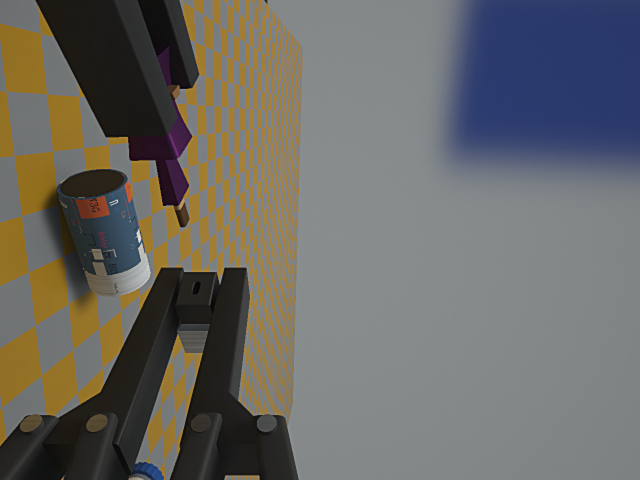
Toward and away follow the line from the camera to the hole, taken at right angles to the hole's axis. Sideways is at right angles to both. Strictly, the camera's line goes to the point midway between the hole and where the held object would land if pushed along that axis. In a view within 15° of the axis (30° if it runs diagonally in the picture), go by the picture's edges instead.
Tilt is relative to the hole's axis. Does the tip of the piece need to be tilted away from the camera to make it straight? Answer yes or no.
yes

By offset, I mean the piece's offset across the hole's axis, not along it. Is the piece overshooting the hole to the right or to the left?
right
